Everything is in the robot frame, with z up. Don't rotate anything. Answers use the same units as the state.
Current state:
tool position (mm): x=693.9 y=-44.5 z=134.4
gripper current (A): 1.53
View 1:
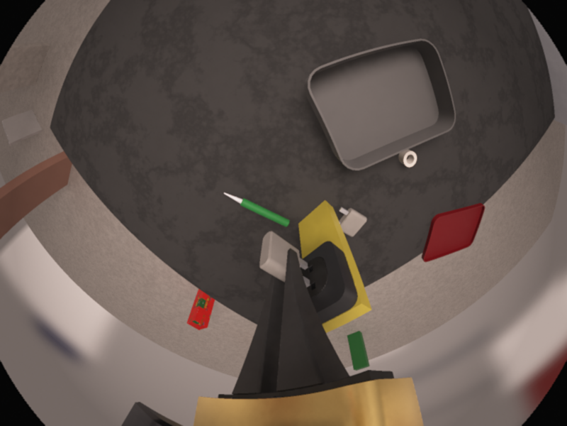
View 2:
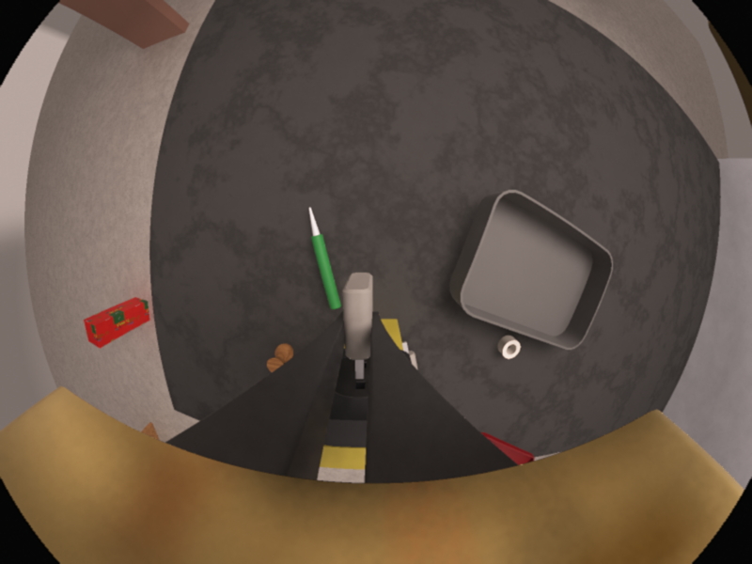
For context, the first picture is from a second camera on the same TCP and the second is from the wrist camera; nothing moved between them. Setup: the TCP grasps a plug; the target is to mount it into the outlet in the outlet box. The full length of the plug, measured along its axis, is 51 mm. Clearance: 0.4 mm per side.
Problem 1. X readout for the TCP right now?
693.9 mm
